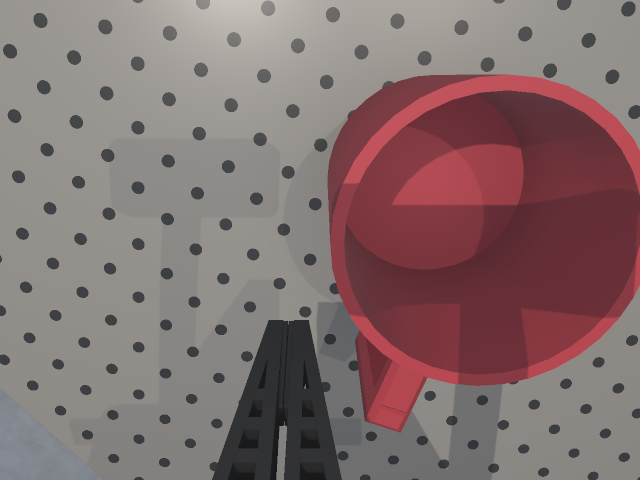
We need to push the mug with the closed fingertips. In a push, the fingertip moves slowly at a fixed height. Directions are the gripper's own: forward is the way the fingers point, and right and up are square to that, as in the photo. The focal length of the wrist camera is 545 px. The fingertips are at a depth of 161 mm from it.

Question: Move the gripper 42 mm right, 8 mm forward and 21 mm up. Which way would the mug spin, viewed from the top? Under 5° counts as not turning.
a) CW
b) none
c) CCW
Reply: b

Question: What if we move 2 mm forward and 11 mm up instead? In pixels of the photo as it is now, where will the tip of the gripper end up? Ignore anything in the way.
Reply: [288, 300]

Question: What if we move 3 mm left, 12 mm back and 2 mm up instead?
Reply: [274, 357]

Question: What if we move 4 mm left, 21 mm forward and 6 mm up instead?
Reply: [280, 268]

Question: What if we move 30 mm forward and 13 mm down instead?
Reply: [294, 290]

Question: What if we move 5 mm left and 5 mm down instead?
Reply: [273, 341]

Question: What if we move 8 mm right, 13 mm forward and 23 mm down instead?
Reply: [318, 347]

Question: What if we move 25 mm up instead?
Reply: [285, 266]
